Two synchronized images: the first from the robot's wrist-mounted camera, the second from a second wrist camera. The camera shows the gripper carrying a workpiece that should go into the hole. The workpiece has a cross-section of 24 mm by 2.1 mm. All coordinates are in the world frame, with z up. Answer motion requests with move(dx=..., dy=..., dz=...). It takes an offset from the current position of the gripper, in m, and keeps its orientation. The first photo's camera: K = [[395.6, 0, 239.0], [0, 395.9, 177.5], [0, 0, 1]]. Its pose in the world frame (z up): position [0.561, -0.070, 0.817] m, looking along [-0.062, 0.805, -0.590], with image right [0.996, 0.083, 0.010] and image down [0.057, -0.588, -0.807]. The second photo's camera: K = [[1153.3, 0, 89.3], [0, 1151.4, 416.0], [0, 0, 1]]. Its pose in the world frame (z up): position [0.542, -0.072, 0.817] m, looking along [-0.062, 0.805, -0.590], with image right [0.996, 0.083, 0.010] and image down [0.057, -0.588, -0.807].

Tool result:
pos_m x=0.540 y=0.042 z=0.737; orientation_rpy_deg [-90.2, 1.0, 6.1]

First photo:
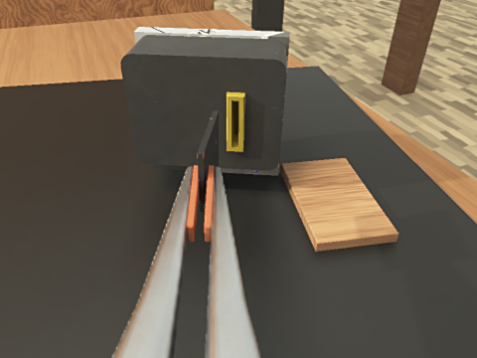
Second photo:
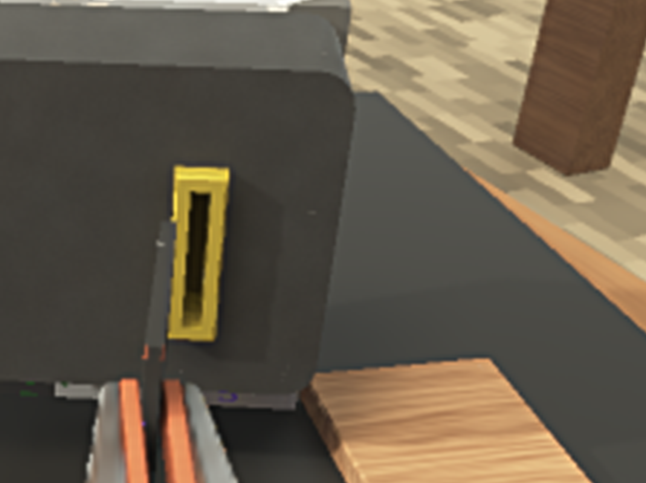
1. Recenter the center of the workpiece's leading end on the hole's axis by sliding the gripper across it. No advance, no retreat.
move(dx=0.005, dy=0.000, dz=-0.011)
